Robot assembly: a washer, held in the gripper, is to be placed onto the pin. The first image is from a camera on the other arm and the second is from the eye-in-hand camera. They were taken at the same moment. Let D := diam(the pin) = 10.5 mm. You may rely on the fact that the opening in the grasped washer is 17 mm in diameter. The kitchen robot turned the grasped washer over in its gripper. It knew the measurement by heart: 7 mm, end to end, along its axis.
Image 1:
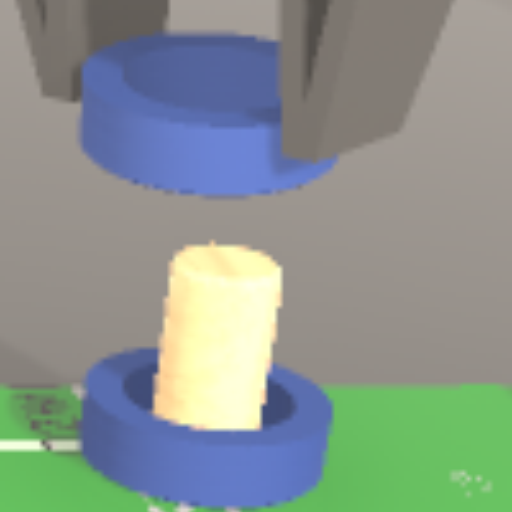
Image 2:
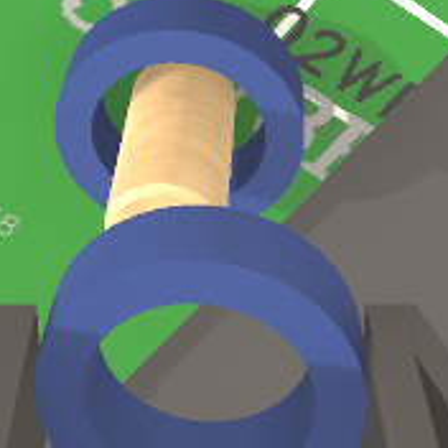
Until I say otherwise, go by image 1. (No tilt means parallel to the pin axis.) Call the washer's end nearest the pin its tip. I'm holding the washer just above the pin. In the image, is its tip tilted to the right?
Yes
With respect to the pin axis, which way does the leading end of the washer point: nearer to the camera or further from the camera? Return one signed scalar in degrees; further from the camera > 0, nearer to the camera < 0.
+5
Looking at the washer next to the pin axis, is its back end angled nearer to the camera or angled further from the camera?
Nearer
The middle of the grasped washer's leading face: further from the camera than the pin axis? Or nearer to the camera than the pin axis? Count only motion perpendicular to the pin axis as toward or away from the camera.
Further
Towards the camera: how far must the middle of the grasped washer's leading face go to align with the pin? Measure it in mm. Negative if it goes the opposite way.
+2.8
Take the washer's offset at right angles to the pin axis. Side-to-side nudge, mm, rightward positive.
3.4 mm
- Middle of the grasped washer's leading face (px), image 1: x=208, y=146
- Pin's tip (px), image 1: x=228, y=261
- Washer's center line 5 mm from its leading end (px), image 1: x=212, y=94
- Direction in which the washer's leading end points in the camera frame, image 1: [-0.03, 0.82, 0.58]
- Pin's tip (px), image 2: x=163, y=237
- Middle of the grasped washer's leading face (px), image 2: x=205, y=335
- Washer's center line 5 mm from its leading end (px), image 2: x=200, y=383
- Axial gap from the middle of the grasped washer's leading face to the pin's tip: 9.9 mm
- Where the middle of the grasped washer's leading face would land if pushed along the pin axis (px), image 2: x=213, y=243
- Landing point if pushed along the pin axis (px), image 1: x=194, y=247
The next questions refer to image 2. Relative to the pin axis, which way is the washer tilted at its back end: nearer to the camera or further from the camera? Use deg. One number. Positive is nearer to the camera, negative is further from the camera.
+6
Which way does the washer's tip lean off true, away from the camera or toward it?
Away
